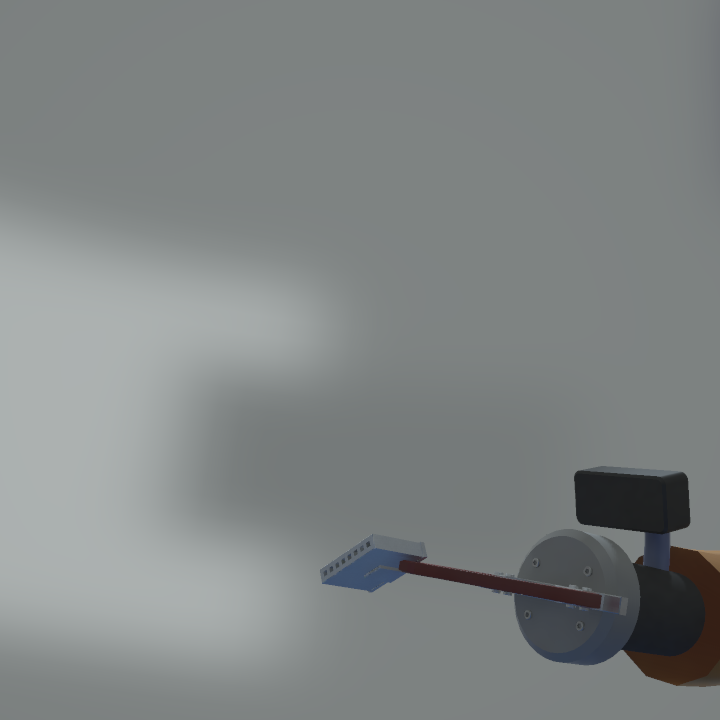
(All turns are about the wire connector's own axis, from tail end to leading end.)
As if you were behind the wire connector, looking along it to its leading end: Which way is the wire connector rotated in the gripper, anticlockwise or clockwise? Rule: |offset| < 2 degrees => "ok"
Clockwise

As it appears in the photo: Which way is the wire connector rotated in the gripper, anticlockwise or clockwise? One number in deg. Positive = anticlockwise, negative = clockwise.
32

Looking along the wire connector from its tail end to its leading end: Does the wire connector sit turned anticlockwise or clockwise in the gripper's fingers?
Clockwise
